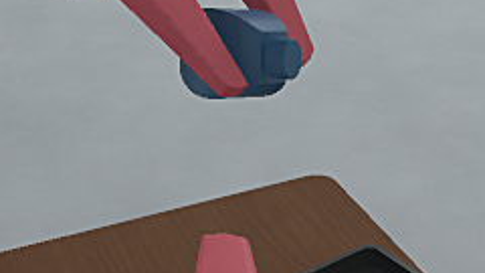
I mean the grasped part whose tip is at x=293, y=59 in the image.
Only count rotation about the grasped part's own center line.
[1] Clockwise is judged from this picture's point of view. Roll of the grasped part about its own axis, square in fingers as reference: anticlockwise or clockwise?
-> clockwise

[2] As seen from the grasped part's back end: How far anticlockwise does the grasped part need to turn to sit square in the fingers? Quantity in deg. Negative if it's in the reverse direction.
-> -17
